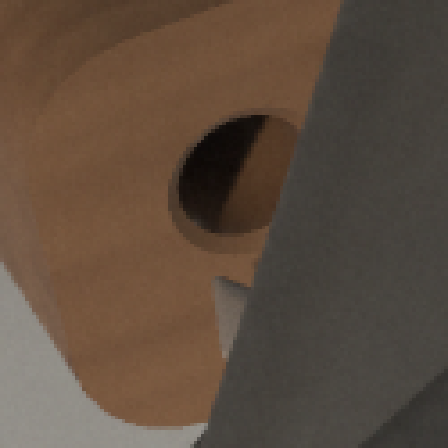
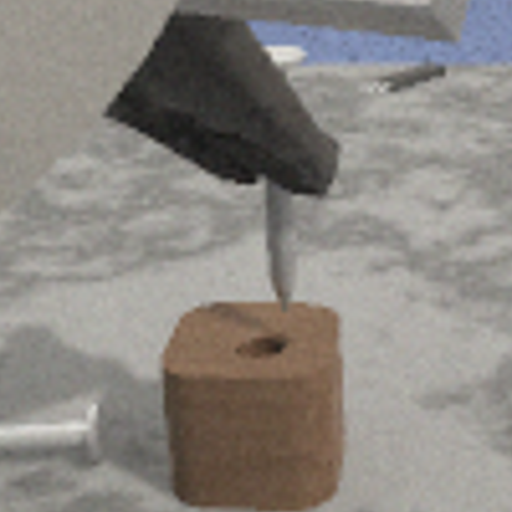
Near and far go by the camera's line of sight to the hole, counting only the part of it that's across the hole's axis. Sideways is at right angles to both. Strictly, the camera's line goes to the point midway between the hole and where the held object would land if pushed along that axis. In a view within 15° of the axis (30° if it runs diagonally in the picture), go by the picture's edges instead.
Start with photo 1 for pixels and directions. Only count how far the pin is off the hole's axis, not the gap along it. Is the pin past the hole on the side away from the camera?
Yes
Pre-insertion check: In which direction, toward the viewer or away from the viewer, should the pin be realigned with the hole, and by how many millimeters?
Toward the viewer, 1 mm
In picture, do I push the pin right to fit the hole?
Yes
